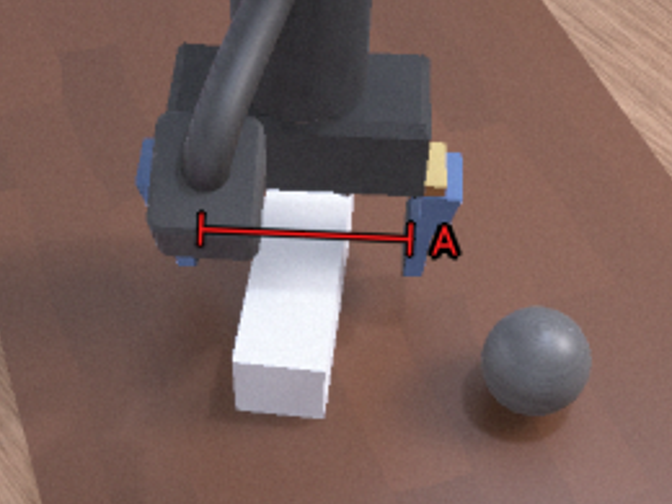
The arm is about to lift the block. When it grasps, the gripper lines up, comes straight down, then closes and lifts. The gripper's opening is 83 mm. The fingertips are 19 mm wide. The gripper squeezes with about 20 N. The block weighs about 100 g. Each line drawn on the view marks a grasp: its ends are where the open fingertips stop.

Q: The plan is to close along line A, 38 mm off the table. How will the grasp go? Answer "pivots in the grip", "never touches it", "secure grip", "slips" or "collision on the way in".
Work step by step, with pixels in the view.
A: Open fingertips: (200, 229) and (410, 239)
Way in: clear.
Between the pads: nothing. They close 6 mm short of it.
Answer: never touches it
